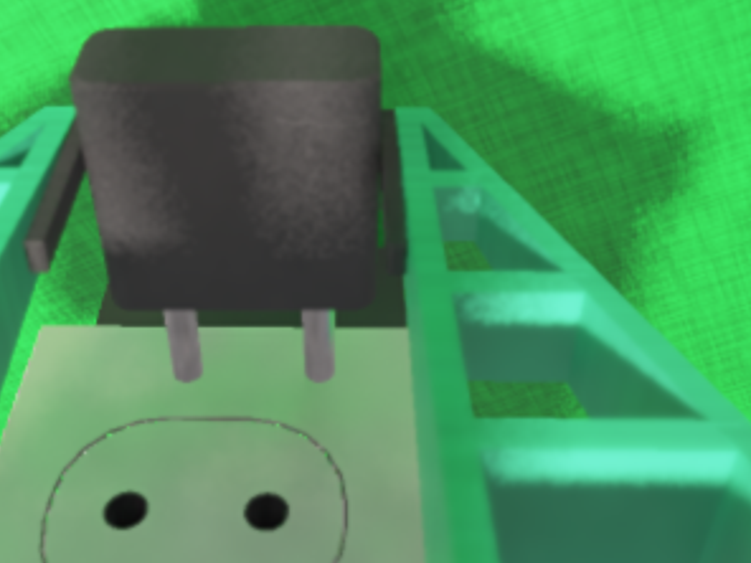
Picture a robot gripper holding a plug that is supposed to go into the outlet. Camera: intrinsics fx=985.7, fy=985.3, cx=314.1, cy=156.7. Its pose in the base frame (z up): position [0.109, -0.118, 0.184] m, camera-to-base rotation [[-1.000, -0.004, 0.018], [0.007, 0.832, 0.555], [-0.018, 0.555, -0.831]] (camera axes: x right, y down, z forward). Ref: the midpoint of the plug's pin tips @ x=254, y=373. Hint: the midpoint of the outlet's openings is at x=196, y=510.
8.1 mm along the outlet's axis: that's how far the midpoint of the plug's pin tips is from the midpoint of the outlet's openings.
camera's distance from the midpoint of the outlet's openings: 14.2 cm
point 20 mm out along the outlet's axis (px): x=184, y=408
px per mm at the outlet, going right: 7.5
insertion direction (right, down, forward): [0.01, 0.83, 0.56]
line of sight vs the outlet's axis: 37°
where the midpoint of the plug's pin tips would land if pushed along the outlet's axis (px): x=256, y=411
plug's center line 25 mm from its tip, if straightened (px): x=246, y=237
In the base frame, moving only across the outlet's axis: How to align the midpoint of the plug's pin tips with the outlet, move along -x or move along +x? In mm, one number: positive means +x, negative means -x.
6.9
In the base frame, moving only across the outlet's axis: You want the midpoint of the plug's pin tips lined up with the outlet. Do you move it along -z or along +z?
+z
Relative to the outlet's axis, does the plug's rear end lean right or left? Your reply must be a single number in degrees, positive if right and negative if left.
-1
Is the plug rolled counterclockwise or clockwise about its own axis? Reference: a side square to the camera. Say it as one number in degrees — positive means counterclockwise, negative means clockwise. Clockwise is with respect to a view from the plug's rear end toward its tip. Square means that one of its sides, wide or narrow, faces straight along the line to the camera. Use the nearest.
-7
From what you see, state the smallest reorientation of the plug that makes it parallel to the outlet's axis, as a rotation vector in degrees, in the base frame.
[3, 0, -1]
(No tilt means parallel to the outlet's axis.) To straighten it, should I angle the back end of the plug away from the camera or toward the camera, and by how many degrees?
Away from the camera, 3 degrees
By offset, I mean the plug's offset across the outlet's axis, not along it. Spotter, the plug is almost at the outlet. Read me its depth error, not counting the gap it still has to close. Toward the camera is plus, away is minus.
-16.1 mm
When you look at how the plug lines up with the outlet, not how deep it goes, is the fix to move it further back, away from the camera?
No
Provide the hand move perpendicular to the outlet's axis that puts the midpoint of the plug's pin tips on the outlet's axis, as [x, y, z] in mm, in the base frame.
[6.9, 0.0, 17.4]
